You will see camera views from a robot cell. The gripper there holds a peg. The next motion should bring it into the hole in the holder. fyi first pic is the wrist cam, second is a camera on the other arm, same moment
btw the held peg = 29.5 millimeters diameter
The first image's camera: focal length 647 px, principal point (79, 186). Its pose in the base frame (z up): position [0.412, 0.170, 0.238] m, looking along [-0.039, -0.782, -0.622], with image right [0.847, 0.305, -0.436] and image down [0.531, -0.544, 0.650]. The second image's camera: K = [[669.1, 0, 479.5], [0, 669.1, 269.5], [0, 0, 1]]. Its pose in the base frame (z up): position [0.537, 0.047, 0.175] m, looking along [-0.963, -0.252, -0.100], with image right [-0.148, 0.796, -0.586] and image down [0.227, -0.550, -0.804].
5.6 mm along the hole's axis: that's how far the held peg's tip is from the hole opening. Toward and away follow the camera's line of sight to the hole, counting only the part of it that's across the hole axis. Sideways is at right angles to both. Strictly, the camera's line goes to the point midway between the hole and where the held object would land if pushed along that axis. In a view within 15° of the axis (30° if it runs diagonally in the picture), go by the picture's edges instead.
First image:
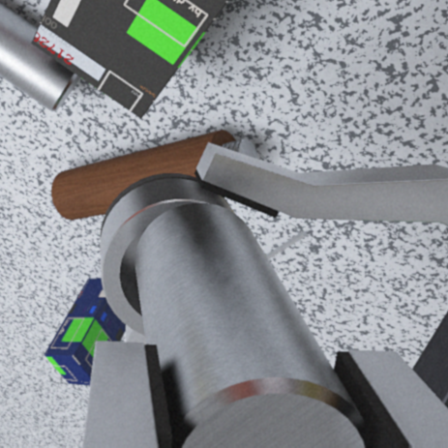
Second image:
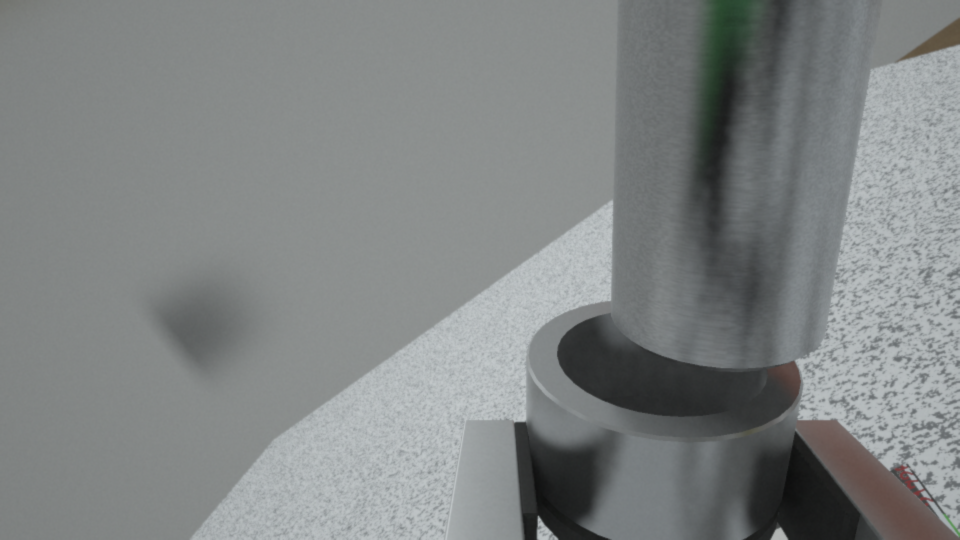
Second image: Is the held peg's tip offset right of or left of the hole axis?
right
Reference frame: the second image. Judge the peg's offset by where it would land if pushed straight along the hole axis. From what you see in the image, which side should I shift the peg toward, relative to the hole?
The left
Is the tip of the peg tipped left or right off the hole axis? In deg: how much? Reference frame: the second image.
1.5° right
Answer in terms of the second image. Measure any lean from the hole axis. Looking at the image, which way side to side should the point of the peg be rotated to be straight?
Left
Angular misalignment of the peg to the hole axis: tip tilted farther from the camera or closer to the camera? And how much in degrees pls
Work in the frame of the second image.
1.1° farther
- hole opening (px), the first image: (179, 273)
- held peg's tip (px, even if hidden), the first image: (195, 257)
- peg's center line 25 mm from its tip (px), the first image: (213, 309)
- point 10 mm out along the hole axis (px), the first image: (184, 291)
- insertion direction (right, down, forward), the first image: [0.02, -0.29, 0.96]
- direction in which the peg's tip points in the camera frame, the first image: [0.02, -0.33, 0.95]
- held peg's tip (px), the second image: (712, 322)
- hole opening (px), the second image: (658, 356)
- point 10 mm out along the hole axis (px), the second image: (664, 296)
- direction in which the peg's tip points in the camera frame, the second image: [0.06, 0.91, 0.41]
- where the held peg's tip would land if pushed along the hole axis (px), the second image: (708, 355)
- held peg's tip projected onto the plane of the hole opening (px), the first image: (191, 248)
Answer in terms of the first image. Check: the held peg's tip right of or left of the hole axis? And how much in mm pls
5.0 mm right
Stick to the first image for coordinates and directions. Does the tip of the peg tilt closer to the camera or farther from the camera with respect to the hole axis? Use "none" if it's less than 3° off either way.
none
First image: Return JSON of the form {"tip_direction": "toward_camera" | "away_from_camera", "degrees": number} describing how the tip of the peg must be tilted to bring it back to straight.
{"tip_direction": "away_from_camera", "degrees": 1.7}
